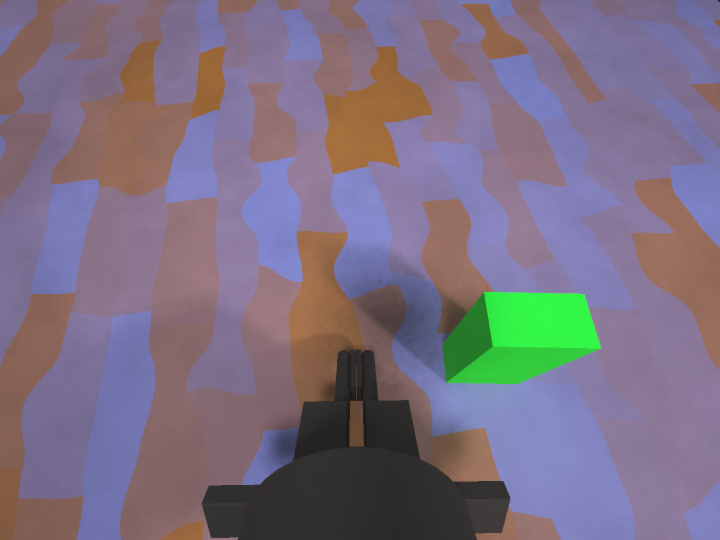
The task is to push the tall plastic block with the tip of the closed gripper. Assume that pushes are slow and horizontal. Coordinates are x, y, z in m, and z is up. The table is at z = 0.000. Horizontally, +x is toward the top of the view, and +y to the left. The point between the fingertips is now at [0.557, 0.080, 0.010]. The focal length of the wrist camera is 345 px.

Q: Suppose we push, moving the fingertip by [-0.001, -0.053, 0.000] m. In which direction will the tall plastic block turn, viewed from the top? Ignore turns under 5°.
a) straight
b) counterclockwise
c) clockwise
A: a

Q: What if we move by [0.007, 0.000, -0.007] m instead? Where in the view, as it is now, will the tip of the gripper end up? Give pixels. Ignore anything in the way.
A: [356, 347]

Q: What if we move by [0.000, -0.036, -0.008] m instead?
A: [427, 360]

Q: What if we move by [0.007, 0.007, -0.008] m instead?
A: [341, 346]

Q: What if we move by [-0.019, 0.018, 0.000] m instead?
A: [317, 397]
